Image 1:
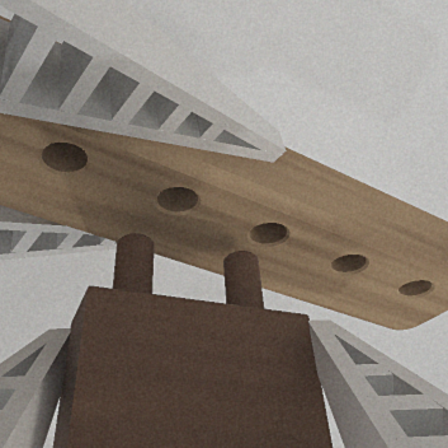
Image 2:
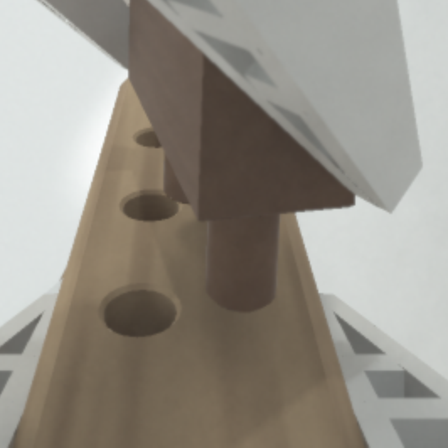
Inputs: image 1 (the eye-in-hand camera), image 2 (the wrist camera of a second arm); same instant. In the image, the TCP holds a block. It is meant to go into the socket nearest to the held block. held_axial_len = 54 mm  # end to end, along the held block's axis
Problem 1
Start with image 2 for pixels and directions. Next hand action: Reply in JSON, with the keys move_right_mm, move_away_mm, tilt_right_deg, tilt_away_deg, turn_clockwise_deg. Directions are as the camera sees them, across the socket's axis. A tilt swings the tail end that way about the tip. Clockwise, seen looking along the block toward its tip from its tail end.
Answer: {"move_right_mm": -8.3, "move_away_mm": 3.6, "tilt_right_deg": -2, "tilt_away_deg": -1, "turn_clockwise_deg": 13}

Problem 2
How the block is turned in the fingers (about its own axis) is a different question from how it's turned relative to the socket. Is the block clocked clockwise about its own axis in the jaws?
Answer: Yes

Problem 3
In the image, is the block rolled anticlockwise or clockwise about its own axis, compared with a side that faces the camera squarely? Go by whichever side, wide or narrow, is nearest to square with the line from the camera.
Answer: Anticlockwise
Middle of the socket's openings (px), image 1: (224, 219)
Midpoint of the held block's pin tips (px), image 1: (189, 250)
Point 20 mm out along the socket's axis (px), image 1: (232, 314)
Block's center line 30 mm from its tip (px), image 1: (192, 415)
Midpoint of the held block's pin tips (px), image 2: (211, 236)
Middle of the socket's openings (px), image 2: (146, 249)
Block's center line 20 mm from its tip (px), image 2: (217, 80)
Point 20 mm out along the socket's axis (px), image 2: (144, 102)
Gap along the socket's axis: 3.9 mm
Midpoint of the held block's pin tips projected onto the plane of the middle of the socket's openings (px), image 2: (211, 265)
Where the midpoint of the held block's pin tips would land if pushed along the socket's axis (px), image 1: (189, 233)
